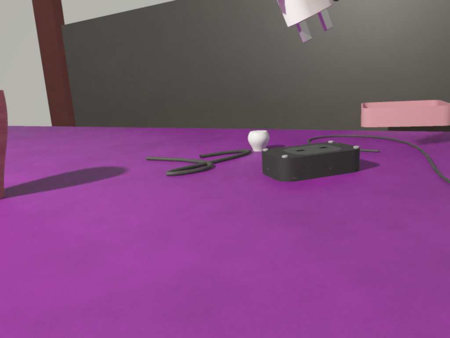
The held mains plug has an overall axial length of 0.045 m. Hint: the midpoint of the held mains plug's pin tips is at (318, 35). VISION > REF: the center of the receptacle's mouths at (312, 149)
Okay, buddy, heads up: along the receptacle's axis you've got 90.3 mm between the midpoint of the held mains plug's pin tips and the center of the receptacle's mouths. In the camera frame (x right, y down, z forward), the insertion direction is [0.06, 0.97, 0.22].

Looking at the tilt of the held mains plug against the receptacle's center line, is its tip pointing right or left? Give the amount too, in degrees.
right, 20 degrees

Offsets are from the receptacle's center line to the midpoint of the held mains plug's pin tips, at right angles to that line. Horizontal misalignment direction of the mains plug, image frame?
right

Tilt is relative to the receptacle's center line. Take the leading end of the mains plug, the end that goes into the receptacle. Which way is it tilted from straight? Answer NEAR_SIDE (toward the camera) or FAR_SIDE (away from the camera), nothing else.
FAR_SIDE

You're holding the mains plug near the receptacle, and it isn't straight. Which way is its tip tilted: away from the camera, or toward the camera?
away

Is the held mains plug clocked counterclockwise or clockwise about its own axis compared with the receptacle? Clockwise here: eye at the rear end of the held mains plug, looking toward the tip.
counterclockwise
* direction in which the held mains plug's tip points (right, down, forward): [0.44, 0.85, 0.28]
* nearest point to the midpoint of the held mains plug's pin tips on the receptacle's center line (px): (310, 35)
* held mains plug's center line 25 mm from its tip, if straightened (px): (318, 0)
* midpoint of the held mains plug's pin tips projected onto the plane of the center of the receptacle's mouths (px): (319, 148)
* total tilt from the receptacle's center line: 23 degrees
